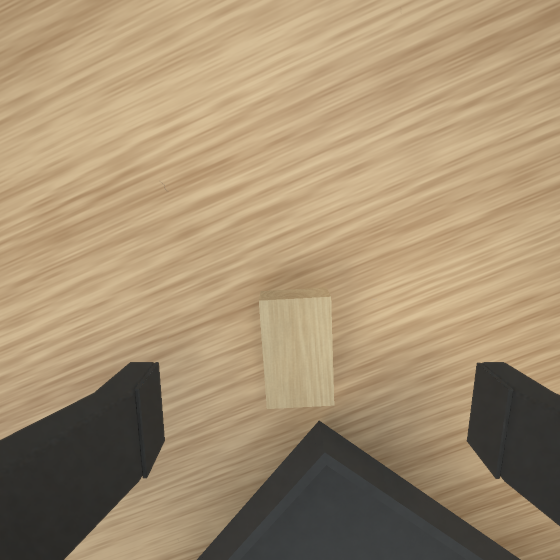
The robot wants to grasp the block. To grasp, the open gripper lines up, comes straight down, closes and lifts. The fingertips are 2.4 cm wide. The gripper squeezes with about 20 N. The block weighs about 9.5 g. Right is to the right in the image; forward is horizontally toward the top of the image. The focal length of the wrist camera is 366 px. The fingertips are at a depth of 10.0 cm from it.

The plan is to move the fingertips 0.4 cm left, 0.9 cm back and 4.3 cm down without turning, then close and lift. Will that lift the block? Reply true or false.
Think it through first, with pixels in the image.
Open fingertips: (188, 363) and (402, 364)
Their height above the table: 0.9 cm
Way in: clear.
The fingers overlap it by 0.5 cm from their tips.
Width at the pads: 2.6 cm
Once gripped, the pads press on it head-on.
Weight: about 9.5 g
Center of mass: (297, 347), 0.6 cm horizontally from the middle of where it's gripped
The pads can hold that.
Answer: true
